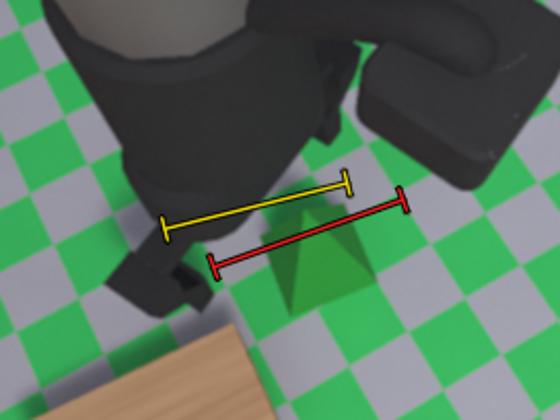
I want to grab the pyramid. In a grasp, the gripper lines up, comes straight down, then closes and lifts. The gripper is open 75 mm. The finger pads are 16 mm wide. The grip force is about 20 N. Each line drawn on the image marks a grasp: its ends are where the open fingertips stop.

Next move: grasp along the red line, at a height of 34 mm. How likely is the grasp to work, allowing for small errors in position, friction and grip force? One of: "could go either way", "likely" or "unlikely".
likely
